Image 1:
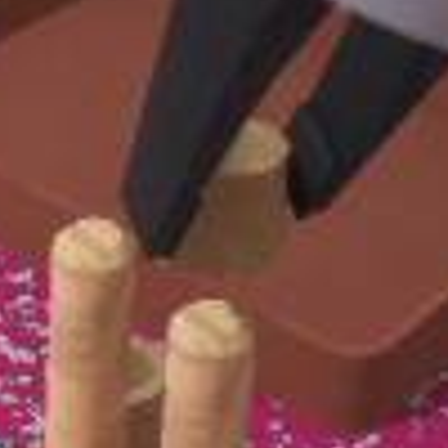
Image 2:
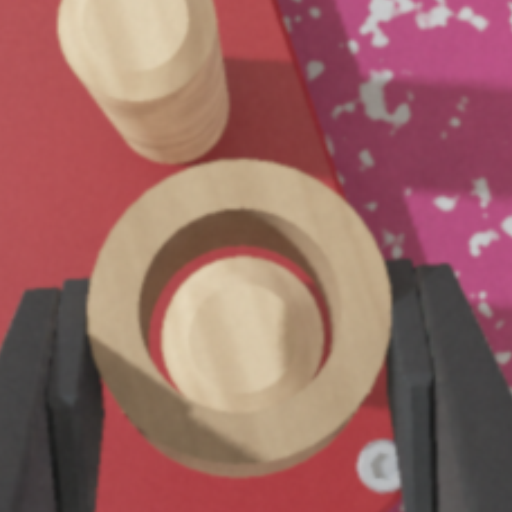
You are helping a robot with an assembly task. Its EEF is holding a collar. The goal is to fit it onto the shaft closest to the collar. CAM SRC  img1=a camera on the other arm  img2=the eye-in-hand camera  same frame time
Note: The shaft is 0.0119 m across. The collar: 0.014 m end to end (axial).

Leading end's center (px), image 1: (218, 244)
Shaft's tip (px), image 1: (213, 317)
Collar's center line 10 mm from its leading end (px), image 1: (219, 176)
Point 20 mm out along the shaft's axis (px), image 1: (222, 192)
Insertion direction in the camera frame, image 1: [-0.09, 0.94, 0.34]
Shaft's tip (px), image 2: (242, 338)
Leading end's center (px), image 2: (240, 337)
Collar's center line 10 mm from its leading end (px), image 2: (240, 318)
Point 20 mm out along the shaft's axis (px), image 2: (239, 340)
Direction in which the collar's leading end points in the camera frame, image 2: [-0.04, 0.29, 0.96]
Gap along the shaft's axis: 11.7 mm
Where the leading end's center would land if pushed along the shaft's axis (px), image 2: (242, 336)
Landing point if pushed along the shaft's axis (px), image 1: (212, 316)
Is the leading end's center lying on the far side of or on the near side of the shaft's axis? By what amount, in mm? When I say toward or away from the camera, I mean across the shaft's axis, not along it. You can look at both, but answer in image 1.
0.1 mm to the far side
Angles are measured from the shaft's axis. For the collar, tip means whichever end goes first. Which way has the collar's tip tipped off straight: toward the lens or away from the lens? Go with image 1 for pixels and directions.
Toward the lens, by 7°.
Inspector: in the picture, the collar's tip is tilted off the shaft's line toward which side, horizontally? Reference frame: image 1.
Right
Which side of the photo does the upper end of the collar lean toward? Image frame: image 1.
The left.
